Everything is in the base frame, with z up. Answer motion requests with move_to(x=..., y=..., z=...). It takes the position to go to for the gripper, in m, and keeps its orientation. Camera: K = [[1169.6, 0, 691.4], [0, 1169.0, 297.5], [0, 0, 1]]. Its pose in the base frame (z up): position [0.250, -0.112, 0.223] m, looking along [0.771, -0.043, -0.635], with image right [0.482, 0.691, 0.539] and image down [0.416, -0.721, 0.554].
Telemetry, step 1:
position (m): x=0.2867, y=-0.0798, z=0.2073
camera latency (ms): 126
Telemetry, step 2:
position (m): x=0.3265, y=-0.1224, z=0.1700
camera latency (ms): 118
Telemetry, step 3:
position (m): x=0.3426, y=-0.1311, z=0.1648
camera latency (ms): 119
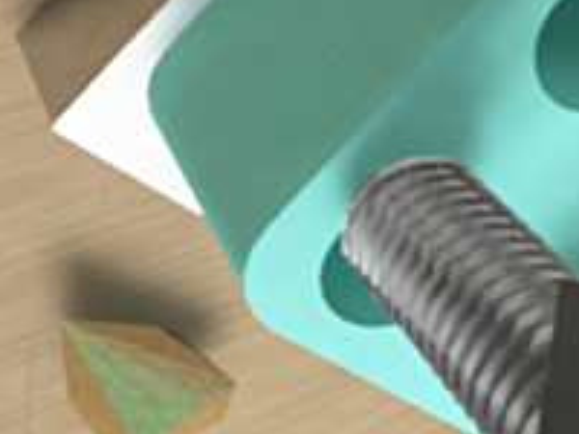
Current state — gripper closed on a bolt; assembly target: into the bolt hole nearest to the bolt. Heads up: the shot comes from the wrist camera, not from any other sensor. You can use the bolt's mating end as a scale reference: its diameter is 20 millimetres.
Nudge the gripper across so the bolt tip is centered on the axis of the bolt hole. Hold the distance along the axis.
move_to(x=0.3496, y=-0.1390, z=0.1648)
